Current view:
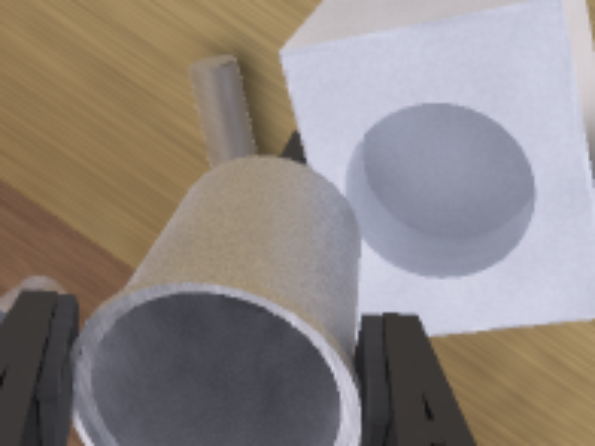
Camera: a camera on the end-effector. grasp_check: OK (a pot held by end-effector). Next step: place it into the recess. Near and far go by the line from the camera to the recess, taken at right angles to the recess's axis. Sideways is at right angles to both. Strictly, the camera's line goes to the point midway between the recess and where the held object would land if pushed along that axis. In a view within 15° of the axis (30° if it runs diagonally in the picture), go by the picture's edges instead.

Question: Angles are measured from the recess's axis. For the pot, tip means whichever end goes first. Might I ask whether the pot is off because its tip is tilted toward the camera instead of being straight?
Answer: Yes
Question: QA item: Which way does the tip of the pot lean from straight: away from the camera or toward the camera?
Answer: The tip leans 4° toward the camera.
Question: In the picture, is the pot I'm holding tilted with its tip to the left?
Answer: Yes
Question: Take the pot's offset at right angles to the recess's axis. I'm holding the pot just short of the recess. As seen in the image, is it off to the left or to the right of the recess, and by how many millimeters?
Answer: To the left, 19.3 mm
